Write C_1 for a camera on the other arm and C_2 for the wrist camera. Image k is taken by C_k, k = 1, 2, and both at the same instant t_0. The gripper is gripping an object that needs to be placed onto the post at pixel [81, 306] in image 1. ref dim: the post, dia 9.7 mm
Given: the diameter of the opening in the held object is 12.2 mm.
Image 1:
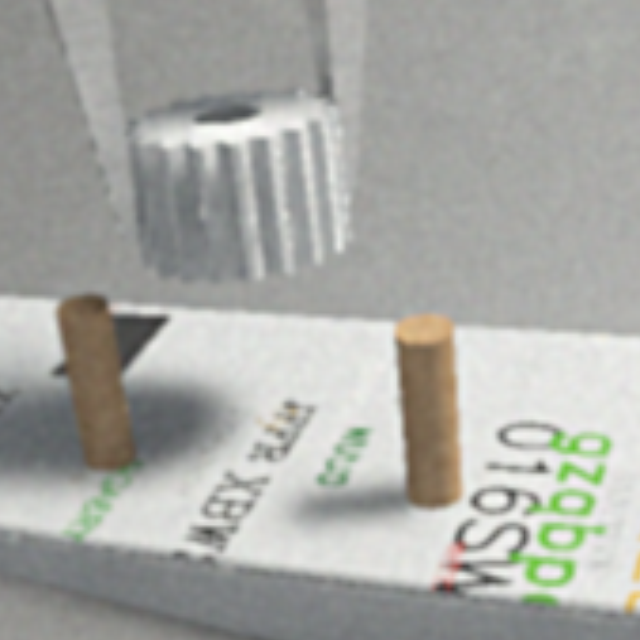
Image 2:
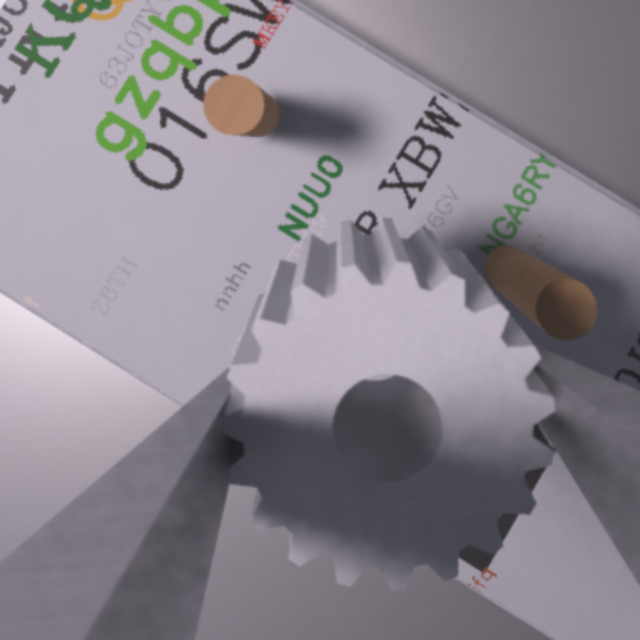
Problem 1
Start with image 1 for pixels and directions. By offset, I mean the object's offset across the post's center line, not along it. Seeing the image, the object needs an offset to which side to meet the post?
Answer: The left
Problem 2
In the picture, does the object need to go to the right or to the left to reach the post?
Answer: It needs to go to the left.
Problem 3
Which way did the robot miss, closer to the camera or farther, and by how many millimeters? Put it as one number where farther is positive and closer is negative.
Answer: +5.3 mm
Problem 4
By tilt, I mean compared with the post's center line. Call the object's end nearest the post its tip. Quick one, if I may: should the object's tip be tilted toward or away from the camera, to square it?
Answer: Away
